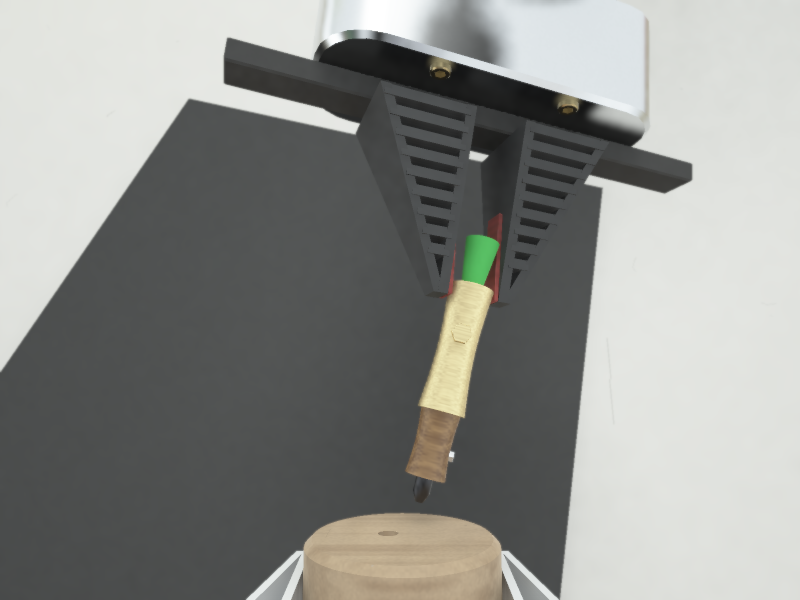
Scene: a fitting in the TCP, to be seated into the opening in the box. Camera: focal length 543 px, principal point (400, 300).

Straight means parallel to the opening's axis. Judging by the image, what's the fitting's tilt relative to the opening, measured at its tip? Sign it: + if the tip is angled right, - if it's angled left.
-15°

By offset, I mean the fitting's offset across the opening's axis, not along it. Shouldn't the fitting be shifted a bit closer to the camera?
Yes

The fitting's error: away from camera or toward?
Away from the camera.

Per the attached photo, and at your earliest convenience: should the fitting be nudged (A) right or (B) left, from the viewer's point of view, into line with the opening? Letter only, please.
B

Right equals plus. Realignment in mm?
-6.8 mm

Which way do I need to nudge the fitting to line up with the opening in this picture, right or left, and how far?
Left, 6.8 mm

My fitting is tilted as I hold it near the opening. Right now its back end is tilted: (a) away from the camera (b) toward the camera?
a

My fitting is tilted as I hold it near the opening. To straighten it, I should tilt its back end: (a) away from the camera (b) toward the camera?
b
